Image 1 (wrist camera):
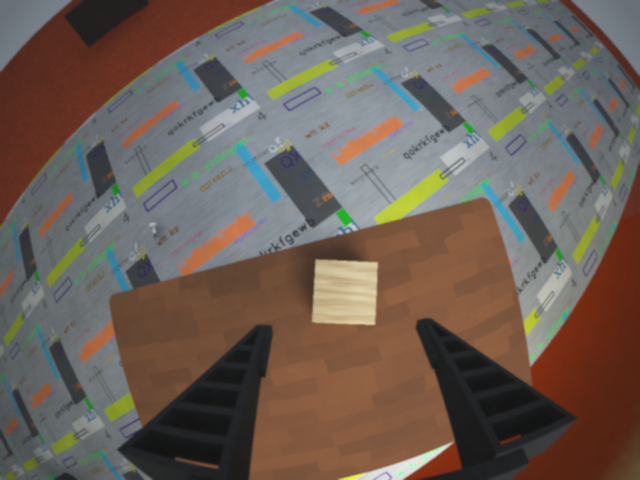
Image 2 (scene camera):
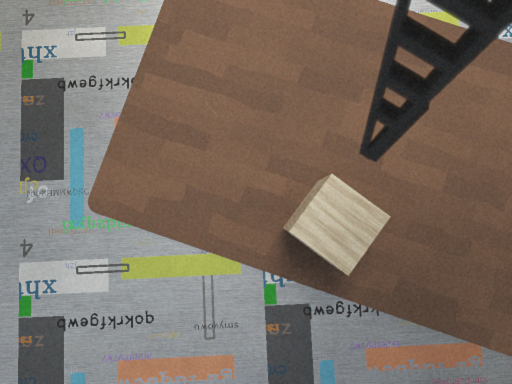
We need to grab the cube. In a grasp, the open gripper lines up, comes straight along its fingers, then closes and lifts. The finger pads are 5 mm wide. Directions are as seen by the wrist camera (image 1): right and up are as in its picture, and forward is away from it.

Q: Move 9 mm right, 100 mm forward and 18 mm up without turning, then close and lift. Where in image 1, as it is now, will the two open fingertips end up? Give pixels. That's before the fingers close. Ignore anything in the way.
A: (306, 265) and (385, 263)

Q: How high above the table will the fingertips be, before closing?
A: 37 mm

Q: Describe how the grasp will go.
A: It's held firmly, and lifts cleanly.

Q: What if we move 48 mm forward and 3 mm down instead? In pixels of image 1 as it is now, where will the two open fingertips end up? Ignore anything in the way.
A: (286, 309) and (389, 305)

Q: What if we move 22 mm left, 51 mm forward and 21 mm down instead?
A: (252, 335) and (352, 334)

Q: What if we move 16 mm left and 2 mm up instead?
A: (234, 322) and (379, 320)

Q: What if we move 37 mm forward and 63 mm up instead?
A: (283, 192) and (395, 191)

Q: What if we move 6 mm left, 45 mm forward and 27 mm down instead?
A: (277, 347) and (379, 345)

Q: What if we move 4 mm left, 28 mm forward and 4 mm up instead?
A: (274, 304) and (392, 301)

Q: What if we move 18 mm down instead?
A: (274, 367) and (412, 361)

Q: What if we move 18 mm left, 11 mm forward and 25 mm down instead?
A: (242, 367) and (368, 367)
